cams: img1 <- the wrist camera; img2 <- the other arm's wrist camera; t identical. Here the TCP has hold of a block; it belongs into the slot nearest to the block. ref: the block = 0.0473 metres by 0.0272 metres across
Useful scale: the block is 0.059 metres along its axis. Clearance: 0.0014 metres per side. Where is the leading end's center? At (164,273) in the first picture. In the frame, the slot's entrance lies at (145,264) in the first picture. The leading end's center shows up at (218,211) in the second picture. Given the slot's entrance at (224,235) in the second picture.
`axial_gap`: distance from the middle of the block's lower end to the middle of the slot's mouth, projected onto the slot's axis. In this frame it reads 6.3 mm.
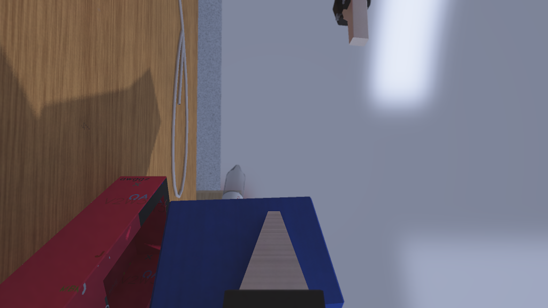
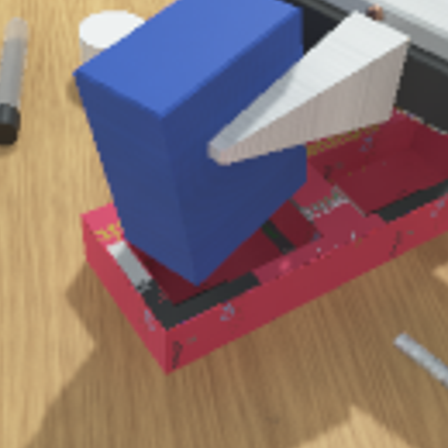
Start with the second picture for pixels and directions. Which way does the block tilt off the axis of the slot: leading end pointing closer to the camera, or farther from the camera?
Farther
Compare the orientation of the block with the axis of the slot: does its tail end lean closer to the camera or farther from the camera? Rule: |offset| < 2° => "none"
Closer
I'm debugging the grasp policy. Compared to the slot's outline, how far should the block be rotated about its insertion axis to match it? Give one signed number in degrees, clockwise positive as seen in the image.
16°
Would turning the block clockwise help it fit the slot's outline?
Yes.
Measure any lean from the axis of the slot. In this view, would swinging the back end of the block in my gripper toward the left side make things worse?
Yes
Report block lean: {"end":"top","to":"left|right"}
{"end":"top","to":"left"}
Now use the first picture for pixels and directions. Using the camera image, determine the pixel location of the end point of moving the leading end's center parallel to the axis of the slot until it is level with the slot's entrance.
(147,273)
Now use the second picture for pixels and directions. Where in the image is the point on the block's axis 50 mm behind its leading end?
(194,68)
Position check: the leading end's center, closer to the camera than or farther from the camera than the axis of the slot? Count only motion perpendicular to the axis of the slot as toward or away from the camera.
Farther
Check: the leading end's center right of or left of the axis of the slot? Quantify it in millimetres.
Left, 2.1 mm
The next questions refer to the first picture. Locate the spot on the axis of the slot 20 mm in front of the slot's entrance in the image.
(201,264)
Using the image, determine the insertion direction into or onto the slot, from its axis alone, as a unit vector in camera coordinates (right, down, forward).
[-1.00, 0.00, 0.00]
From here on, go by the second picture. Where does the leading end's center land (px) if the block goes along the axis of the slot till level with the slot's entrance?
(217,226)
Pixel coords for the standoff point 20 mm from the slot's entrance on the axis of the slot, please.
(227,184)
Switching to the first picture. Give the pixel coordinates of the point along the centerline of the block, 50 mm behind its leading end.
(297,264)
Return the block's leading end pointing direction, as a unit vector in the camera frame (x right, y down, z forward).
[-0.99, 0.01, -0.15]
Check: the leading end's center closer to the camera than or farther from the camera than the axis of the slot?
Farther
